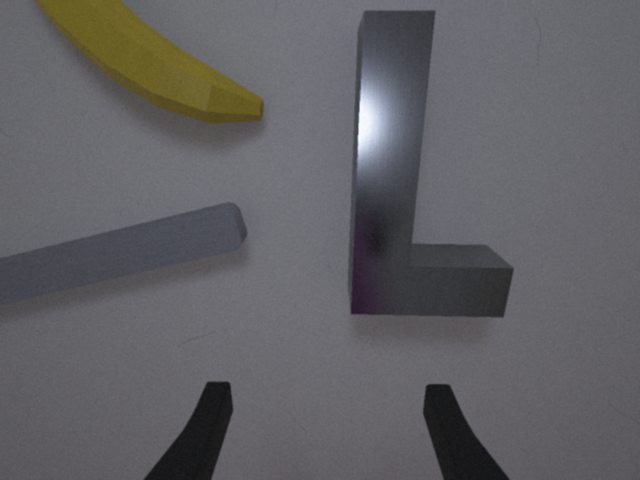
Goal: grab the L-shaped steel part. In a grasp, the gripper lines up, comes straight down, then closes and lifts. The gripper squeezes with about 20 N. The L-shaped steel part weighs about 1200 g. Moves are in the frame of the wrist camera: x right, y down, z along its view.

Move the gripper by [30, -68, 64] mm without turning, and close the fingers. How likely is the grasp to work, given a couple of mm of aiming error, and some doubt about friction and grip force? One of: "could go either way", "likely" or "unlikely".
likely

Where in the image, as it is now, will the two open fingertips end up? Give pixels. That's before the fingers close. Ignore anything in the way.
[322, 207] and [446, 207]

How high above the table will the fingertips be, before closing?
15 mm
